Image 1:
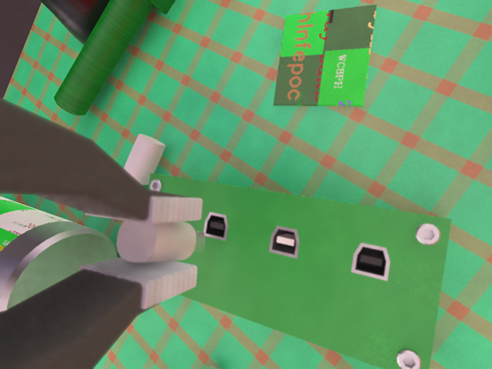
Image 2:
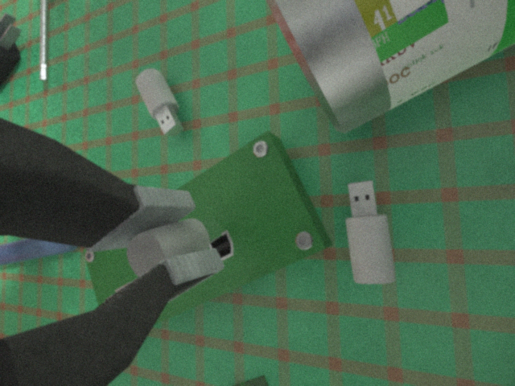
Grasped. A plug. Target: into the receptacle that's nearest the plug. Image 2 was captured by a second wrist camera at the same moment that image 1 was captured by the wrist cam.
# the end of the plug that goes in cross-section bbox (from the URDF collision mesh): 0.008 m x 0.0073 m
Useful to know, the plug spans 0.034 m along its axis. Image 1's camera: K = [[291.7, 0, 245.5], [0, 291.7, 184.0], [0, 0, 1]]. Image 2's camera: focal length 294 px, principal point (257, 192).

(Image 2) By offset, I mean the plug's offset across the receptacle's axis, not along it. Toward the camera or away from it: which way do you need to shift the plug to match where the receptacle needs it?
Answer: Away
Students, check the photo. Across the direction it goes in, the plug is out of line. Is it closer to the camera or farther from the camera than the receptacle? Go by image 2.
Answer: Closer
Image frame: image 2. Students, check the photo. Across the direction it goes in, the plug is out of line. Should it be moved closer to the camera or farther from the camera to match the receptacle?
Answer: Farther
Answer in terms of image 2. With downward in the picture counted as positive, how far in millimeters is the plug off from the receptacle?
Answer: -6.7 mm
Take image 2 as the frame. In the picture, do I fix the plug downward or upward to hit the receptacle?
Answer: Fix it downward in the picture.
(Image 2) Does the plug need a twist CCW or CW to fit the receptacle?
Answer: It needs a 5° twist CW.
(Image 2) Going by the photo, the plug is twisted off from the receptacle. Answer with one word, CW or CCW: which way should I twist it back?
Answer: CW
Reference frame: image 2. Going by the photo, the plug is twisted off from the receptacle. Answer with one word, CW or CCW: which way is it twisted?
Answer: CCW
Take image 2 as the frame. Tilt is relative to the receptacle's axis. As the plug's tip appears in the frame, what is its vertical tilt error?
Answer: Tip tilted up
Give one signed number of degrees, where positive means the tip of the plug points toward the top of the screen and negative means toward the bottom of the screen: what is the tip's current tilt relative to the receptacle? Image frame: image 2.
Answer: 9
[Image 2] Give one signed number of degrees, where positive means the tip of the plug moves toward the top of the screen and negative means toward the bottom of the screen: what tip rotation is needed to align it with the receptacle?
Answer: -9
